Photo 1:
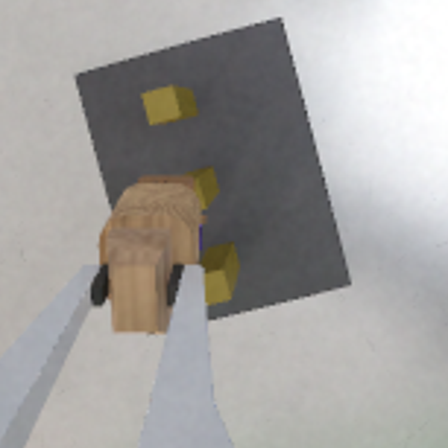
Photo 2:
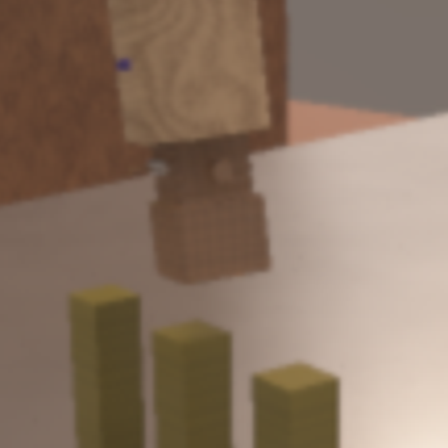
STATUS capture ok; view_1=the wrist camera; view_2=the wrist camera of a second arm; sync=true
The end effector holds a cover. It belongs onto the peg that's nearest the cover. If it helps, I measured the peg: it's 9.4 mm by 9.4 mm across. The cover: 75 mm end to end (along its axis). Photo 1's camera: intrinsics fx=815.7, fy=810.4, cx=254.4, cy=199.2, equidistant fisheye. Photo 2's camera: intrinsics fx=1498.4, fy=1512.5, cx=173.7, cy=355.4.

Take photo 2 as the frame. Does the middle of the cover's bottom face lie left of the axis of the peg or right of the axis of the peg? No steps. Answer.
Right
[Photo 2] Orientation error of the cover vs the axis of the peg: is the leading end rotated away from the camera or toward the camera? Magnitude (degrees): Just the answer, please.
Toward, 6°
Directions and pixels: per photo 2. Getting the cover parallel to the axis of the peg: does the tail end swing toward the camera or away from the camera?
Toward
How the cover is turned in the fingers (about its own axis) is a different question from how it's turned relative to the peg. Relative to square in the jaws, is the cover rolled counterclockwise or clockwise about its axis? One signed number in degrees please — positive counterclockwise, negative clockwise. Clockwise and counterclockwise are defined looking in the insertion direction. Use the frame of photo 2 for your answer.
0
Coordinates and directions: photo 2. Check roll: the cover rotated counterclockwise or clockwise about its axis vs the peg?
Clockwise
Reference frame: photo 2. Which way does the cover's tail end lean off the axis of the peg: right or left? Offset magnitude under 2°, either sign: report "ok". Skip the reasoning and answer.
Left
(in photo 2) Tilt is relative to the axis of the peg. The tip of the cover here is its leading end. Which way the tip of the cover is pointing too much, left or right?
It points too much to the right.
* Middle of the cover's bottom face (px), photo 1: [167, 202]
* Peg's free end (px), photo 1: [186, 197]
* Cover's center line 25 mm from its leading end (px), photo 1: [158, 227]
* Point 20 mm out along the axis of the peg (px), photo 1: [177, 205]
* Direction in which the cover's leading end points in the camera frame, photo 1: [-0.02, -0.25, 0.97]
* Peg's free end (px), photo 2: [191, 331]
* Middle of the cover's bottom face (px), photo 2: [213, 272]
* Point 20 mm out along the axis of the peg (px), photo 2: [187, 210]
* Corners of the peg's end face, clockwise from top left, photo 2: [151, 329], [198, 319], [231, 332], [183, 343]
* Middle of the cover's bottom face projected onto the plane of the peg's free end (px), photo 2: [215, 327]
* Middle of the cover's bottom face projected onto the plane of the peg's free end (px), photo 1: [171, 198]
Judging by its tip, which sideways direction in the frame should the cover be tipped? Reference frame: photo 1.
Right
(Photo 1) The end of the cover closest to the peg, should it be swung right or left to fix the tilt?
It should be swung right.
